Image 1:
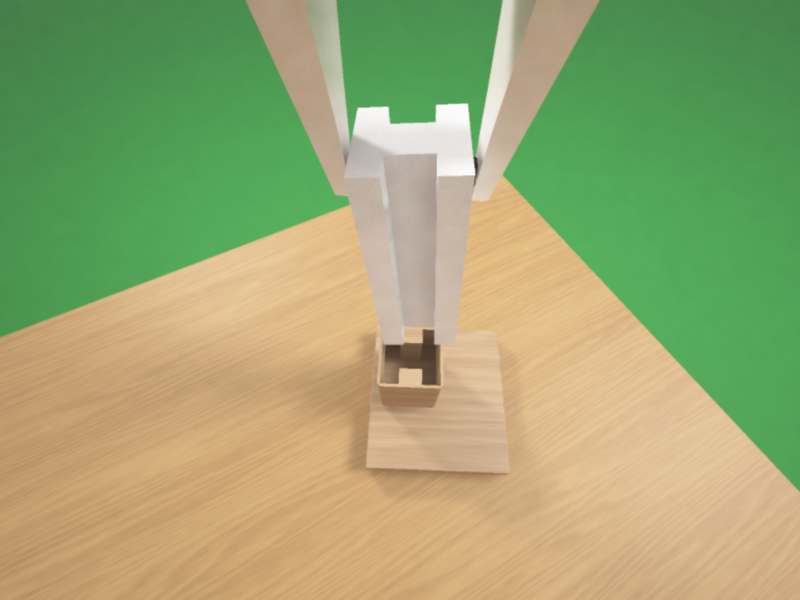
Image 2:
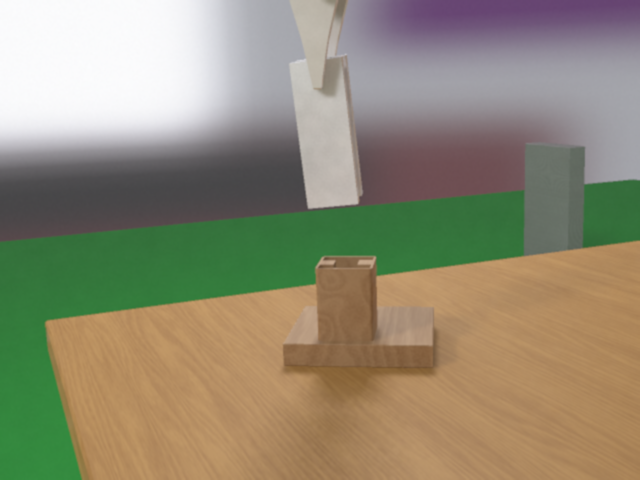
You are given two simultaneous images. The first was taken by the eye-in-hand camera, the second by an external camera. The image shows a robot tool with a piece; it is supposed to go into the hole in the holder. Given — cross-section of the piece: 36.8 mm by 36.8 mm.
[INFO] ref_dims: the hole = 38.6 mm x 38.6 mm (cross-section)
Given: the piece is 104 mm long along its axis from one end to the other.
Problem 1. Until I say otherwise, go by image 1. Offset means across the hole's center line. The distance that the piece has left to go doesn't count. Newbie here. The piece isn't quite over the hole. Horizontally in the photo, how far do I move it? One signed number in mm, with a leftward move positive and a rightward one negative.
+2.8 mm
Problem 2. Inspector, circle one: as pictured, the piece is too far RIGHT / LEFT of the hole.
Right
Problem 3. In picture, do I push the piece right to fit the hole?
No
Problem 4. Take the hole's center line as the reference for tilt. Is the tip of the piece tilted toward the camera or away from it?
toward
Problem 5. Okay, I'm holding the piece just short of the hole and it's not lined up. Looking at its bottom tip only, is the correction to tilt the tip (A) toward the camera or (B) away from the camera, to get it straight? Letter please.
B
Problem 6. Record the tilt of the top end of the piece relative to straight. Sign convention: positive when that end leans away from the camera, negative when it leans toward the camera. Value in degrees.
4°
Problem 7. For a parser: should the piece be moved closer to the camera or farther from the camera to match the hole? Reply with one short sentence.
It should be moved closer to the camera.
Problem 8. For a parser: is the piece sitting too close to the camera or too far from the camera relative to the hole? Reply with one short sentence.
It is too far from the camera.
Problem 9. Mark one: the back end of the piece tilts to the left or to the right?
left
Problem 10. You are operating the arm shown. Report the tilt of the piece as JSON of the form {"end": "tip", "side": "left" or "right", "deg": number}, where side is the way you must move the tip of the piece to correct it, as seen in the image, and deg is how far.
{"end": "tip", "side": "left", "deg": 5}
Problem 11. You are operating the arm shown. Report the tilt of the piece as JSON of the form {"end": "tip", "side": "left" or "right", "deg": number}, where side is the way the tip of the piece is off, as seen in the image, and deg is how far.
{"end": "tip", "side": "right", "deg": 5}
